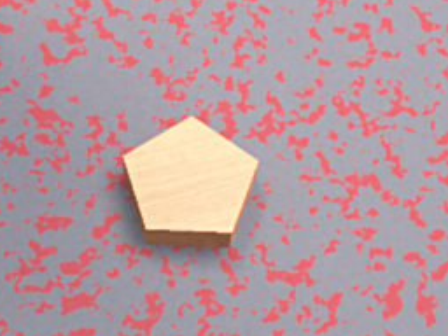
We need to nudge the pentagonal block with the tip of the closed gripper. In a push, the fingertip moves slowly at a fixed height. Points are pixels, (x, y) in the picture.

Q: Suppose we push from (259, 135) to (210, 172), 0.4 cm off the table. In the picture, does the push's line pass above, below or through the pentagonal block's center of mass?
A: Through it

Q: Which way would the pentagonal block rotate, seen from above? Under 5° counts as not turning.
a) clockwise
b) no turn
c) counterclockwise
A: b
